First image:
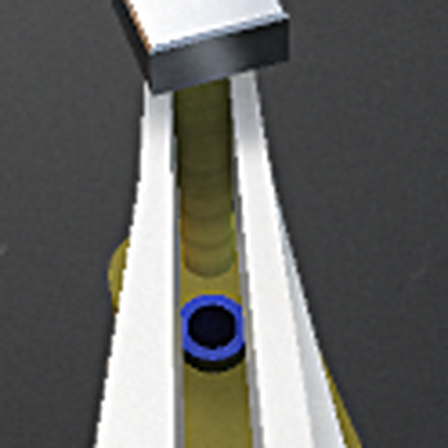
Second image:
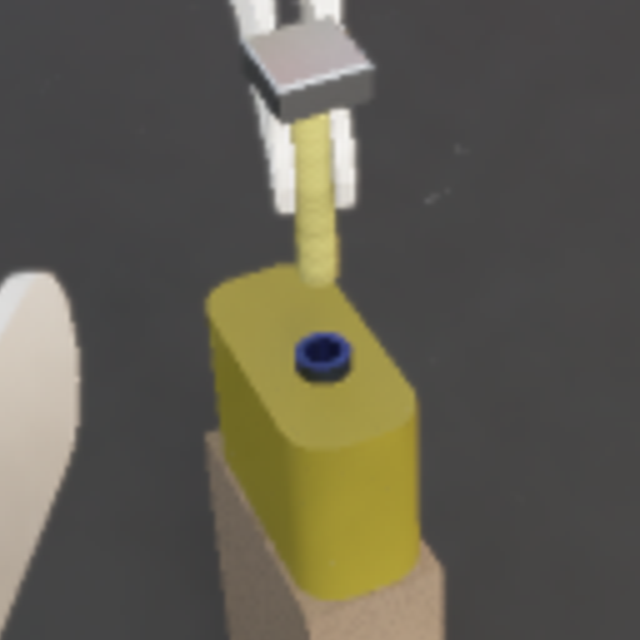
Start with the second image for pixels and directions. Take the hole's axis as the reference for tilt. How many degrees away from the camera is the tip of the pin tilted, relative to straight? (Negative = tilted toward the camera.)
6°
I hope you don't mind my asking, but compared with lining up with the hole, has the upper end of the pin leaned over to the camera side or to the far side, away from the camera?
Camera side
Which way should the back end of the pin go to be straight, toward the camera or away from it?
Away from the camera, by 6°.
